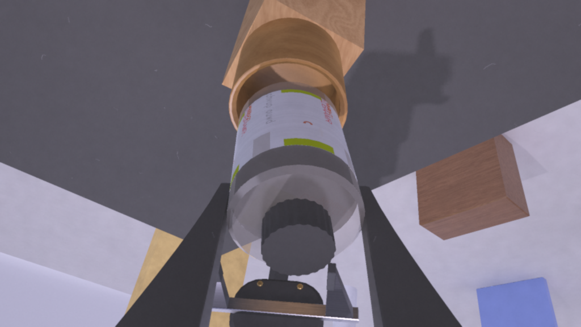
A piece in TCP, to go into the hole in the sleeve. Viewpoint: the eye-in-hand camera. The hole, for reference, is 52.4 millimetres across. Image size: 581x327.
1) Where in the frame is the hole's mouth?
[288, 112]

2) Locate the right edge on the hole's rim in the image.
[340, 115]

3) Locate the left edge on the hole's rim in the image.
[235, 110]

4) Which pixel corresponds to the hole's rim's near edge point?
[290, 65]

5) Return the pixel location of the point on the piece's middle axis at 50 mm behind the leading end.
[294, 193]

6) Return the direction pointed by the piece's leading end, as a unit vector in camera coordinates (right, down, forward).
[-0.04, -0.58, 0.82]

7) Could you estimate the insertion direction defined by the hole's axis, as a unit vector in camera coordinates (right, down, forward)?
[0.02, -0.68, 0.73]

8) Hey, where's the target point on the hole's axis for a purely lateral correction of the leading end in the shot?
[287, 126]

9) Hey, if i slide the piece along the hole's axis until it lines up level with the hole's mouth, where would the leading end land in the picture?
[289, 112]

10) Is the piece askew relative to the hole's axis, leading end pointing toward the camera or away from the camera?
away

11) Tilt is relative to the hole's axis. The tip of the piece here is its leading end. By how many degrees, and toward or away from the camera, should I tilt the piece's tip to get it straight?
7.7 degrees, toward the camera.

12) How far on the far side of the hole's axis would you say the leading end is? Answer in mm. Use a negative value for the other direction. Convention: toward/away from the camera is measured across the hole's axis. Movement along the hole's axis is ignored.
0.0
